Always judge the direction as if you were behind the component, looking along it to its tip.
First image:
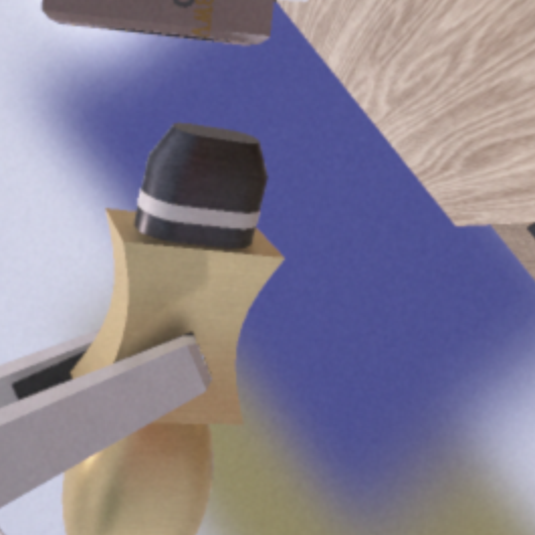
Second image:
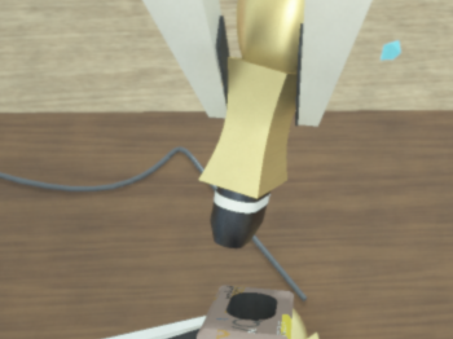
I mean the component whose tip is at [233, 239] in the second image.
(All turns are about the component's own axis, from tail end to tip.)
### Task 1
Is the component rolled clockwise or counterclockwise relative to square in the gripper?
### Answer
Clockwise
